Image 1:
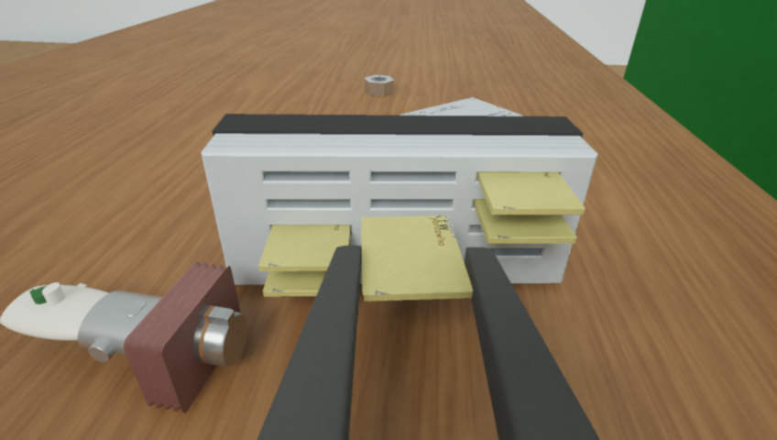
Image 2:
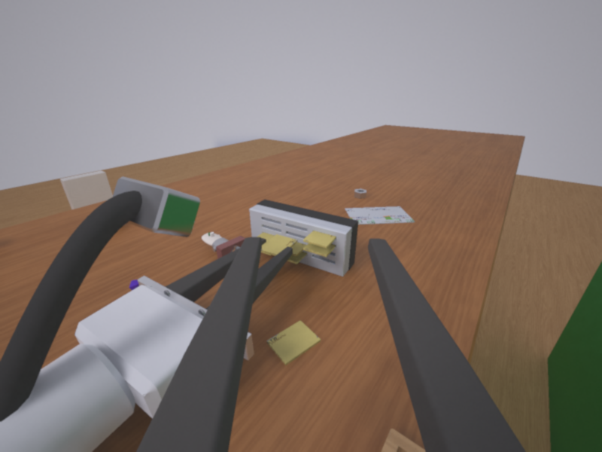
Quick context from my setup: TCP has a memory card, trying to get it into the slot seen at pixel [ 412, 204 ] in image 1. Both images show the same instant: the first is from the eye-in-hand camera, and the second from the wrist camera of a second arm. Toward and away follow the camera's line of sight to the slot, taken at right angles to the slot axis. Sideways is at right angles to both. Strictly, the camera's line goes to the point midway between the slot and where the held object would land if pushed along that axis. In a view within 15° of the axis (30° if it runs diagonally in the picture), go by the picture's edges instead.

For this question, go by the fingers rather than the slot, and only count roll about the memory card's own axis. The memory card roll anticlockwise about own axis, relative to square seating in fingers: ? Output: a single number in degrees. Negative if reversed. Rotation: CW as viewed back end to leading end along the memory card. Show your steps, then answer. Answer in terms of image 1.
Across its leading end, its midline runs from (361, 220) to (447, 218)
Square in the fingers, that would run from (361, 220) to (447, 218)
So it's rolled about 0°
So: 0
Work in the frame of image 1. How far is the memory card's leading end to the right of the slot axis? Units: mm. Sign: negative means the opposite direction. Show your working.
Leading end at (404, 219), slot at (412, 204)
Gap along the axis ≈ 12.4 mm
Pushed straight in, it lands at (402, 197)
Its miss has a component of 8.8 px to the left
Scale that way ≈ 3.33 px/mm
Offset = 8.8 / 3.33 = 2.6 mm
So: -2.6
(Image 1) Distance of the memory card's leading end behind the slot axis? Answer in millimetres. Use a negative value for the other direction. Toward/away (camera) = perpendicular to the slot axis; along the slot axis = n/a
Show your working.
Image 1: leading end at (404, 219), slot at (412, 204)
Image 2: leading end at (287, 237), slot at (296, 235)
Let g be the gap along the axis, d the offset away from image 1's camera, and s the offset to the right in image 1
s ≈ -2.6 mm
In image 1 it looks 3.7 mm out along the axis: 0.51 g + 0.86 d + 0.02 s = 3.7
In image 2 it looks -3.9 mm across the axis (down is positive): 0.78 d + 0.62 s = -3.9
Solving: g = 12.3 mm, d = -2.9 mm
So: -2.9
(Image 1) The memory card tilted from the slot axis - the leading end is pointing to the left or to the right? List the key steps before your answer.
Leading end at (404, 219)
30 mm back along its center line: (417, 290)
If it were straight, that would be at (412, 291)
The difference has a component of 4.9 px to the right
At about 4.53 px/mm, that's 4.9 / 4.53 = 1.1 mm
Its back end leans asin(1.1 / 30) = 2° that way, so its leading end points to the left
So: Left
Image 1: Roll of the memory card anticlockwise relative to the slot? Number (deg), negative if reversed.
0
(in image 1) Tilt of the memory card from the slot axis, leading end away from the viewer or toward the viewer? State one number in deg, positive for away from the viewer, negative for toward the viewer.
0
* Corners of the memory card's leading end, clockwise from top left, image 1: (361, 216), (448, 215), (447, 221), (361, 223)
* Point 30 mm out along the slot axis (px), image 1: (420, 266)
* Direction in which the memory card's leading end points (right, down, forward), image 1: [-0.07, -0.53, 0.85]
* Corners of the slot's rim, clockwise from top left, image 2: (285, 231), (306, 237), (306, 239), (285, 233)
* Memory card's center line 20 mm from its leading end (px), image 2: (276, 246)
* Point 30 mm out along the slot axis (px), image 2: (279, 249)
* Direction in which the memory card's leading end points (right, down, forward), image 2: [0.47, -0.38, 0.80]
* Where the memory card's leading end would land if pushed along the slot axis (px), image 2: (293, 232)
